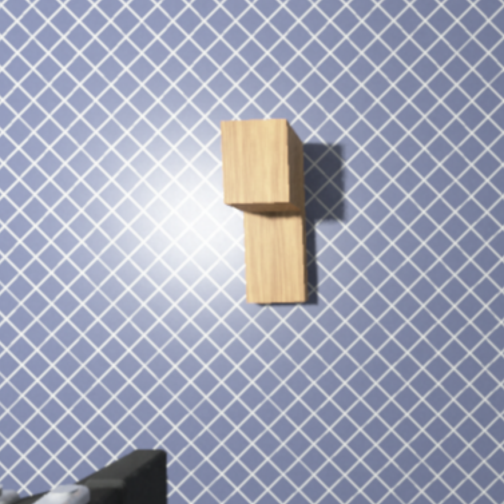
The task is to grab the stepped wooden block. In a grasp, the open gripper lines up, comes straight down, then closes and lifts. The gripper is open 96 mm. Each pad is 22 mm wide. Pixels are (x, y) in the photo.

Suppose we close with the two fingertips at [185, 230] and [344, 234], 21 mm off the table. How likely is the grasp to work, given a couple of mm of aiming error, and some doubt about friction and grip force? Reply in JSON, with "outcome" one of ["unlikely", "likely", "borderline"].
{"outcome": "unlikely"}
